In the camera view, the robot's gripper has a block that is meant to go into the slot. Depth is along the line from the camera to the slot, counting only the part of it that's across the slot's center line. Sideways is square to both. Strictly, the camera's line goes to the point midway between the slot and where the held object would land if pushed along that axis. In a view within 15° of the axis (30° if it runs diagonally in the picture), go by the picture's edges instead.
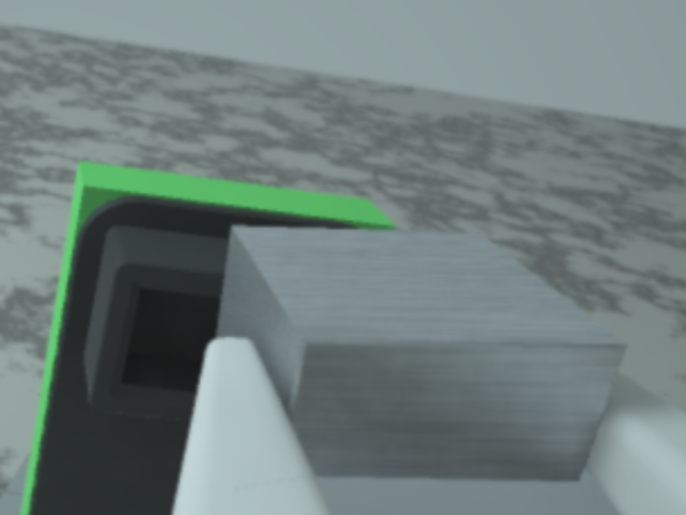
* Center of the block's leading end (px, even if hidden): [343, 286]
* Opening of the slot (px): [236, 354]
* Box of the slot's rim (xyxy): [121, 292, 354, 412]
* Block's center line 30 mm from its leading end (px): [423, 385]
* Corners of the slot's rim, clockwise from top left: [142, 292], [354, 319], [323, 412], [121, 389]

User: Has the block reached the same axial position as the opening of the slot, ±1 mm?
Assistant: No
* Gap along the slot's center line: 16.5 mm
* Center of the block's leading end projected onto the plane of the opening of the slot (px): [313, 246]
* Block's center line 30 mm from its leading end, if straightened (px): [420, 388]

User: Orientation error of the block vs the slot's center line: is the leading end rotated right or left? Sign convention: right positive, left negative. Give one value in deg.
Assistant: -1

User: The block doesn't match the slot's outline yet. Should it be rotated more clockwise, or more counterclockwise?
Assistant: It should be rotated more clockwise.

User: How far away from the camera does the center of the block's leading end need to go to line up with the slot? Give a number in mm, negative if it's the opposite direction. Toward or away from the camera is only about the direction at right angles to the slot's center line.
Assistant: 11.3

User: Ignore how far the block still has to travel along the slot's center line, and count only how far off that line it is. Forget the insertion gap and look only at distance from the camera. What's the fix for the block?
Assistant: Move it away from the camera.

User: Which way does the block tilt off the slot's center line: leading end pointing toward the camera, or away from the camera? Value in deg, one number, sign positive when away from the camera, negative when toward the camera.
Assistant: 0

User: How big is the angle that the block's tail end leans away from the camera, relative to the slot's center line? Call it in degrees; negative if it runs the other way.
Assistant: 0
